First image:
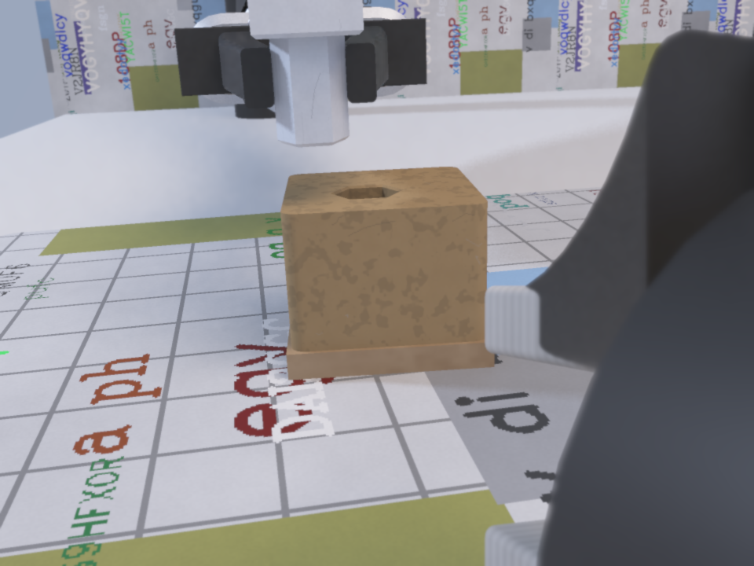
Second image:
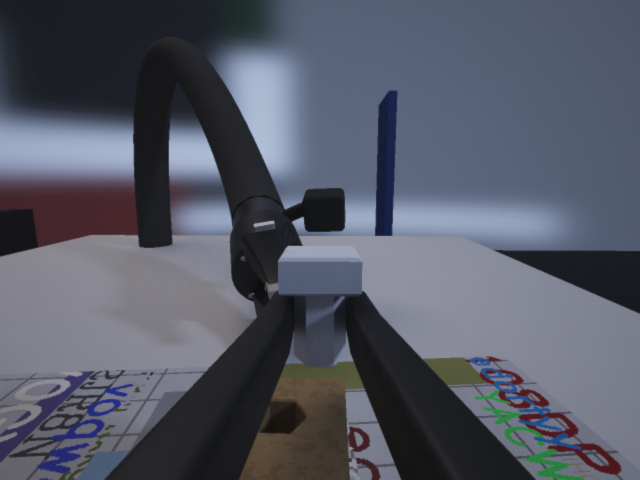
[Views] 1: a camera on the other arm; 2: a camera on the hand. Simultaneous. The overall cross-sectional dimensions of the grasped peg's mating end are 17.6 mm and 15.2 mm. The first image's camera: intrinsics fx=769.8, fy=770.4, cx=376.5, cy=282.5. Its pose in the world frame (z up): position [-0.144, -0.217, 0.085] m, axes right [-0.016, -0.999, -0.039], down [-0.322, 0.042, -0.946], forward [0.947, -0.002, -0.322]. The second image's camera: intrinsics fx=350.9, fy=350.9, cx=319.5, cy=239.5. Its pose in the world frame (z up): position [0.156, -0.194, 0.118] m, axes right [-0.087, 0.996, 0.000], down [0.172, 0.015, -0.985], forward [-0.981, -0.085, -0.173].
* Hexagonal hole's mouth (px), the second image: [278, 414]
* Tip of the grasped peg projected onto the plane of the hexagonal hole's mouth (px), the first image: [317, 201]
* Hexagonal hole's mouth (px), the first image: [367, 191]
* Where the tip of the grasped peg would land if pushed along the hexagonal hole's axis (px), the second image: [319, 397]
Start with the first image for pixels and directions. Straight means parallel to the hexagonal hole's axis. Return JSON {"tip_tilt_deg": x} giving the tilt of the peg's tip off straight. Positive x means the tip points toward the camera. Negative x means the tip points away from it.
{"tip_tilt_deg": -2}
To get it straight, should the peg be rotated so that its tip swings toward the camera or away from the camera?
Toward the camera
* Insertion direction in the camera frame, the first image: [0.04, 0.95, 0.32]
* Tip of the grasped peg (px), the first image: [314, 141]
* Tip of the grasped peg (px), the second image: [319, 357]
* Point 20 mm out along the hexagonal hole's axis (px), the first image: [363, 114]
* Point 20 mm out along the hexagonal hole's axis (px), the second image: [277, 357]
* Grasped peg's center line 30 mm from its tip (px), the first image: [305, 11]
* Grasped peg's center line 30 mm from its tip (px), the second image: [320, 271]
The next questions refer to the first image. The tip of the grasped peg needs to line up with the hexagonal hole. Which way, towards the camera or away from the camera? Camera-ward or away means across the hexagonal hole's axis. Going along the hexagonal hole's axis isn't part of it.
Away
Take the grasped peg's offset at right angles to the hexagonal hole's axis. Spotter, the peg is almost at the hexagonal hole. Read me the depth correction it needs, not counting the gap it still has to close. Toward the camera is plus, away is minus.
-9.5 mm
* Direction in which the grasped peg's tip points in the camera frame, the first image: [0.04, 0.93, 0.36]
